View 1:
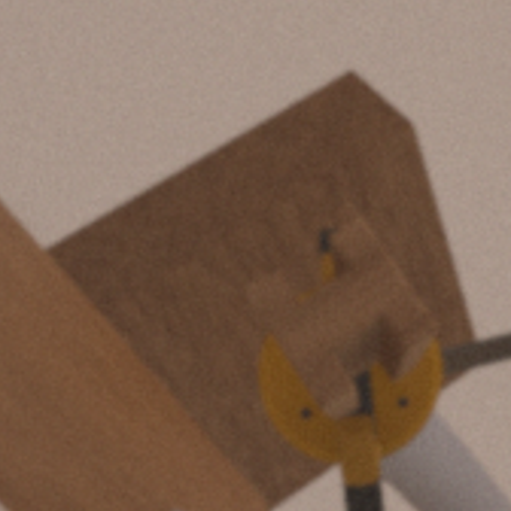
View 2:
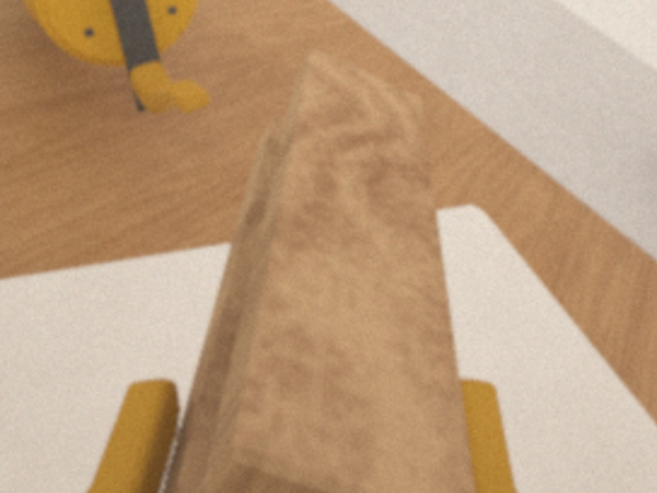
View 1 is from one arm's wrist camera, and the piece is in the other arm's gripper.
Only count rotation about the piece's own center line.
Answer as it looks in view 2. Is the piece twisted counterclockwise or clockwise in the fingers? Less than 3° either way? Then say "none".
clockwise
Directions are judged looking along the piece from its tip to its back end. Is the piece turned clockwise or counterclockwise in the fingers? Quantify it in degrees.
counterclockwise, 28°
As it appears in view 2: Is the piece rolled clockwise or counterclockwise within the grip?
clockwise
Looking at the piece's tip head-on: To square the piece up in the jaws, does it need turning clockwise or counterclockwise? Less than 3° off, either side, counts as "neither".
clockwise
